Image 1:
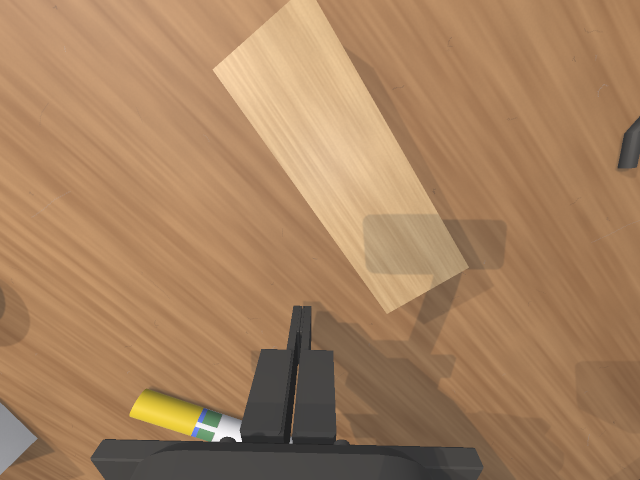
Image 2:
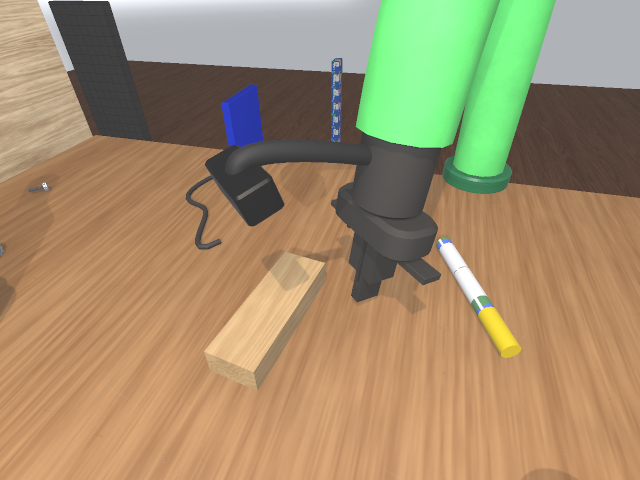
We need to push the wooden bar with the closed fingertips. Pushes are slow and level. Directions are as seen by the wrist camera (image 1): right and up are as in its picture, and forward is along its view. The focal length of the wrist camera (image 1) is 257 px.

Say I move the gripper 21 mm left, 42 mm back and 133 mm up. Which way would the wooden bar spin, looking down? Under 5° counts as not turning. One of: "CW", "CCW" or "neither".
CW

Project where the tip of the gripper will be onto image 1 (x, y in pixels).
(243, 28)

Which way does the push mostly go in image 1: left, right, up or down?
up

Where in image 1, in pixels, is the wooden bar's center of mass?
(351, 177)

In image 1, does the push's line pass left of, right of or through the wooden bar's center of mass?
Left of it
